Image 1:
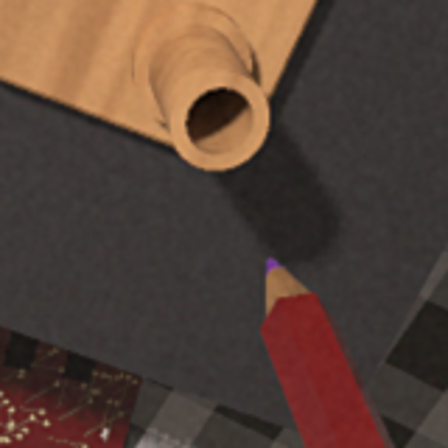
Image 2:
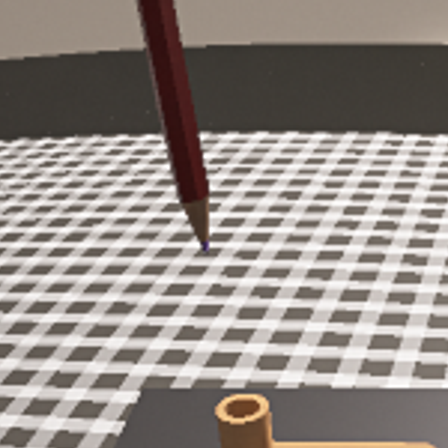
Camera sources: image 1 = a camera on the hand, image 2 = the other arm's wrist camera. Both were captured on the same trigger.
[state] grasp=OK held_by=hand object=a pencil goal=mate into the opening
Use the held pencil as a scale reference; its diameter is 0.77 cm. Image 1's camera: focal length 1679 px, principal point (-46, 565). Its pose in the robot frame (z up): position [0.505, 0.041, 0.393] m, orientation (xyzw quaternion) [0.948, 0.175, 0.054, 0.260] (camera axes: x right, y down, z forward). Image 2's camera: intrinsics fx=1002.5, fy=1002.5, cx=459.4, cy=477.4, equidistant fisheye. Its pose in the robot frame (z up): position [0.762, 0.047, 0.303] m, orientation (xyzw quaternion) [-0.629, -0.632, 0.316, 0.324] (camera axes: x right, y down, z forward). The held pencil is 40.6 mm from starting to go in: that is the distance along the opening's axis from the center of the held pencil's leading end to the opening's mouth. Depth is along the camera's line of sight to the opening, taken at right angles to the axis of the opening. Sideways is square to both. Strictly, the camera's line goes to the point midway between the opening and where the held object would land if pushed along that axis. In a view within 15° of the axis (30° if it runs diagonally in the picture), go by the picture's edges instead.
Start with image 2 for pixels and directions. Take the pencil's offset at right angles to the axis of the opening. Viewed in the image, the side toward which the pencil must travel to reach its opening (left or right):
Right

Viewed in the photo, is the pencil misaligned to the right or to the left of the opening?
Left

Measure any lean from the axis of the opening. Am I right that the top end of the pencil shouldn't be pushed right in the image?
No

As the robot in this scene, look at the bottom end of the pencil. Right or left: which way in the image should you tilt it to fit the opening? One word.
left

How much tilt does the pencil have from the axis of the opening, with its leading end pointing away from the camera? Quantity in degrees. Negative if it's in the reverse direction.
2

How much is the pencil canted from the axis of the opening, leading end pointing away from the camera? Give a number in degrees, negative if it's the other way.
2
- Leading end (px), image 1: (270, 261)
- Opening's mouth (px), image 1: (219, 121)
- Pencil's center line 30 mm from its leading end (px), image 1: (330, 401)
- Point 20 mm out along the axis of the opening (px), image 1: (244, 169)
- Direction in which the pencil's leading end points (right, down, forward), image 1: [-0.04, -0.59, 0.80]
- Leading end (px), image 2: (206, 254)
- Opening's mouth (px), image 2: (242, 407)
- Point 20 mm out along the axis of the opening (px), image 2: (233, 334)
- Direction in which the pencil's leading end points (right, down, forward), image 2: [0.07, 0.77, 0.64]
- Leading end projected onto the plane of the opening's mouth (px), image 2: (226, 411)
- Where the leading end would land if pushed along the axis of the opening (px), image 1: (217, 151)

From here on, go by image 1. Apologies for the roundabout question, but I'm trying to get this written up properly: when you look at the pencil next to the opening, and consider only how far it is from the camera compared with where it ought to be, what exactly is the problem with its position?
It's too far from the camera

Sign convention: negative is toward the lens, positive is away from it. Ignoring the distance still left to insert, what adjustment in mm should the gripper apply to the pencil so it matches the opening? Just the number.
-3.4
